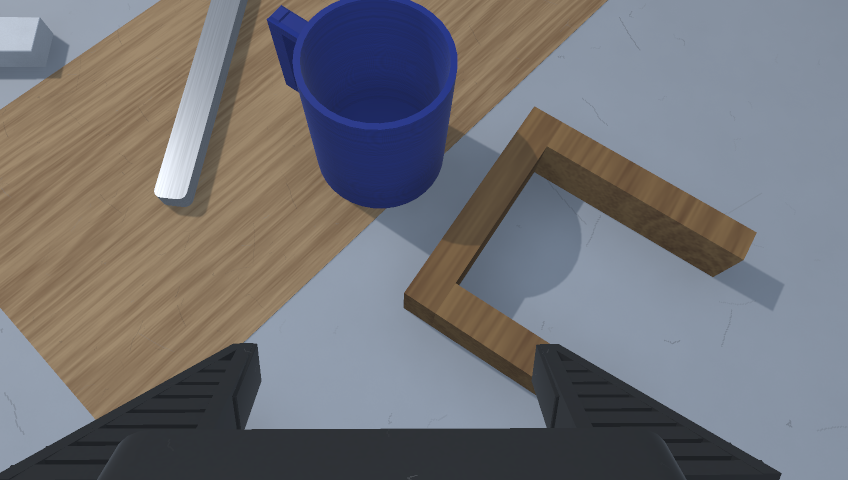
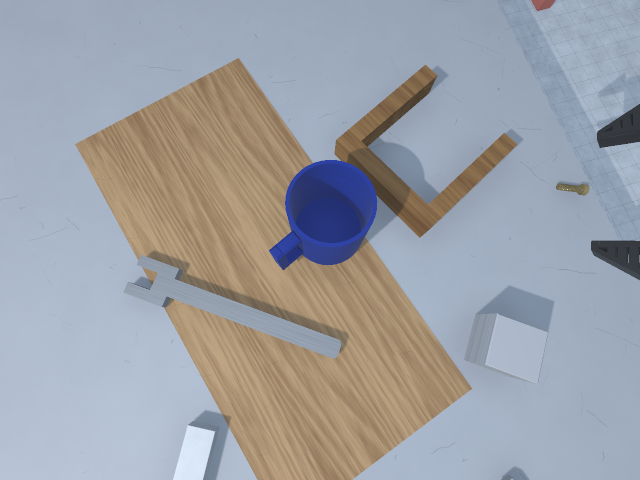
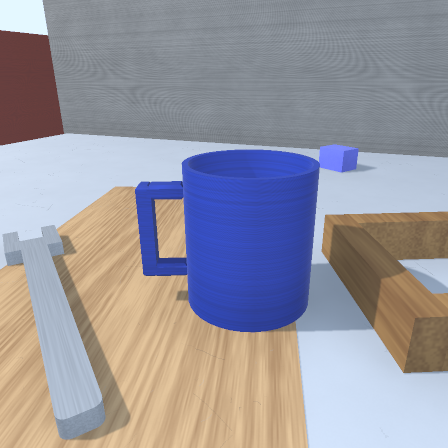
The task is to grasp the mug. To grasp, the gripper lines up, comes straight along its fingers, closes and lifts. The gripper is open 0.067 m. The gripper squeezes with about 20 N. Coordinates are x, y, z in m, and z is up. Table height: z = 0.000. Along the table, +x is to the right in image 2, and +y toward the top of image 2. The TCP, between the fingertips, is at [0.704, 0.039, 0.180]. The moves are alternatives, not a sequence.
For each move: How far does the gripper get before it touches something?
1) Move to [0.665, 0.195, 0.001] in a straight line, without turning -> About 0.222 m
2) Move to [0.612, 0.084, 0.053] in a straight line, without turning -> All the way
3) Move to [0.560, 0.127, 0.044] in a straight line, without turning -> About 0.160 m
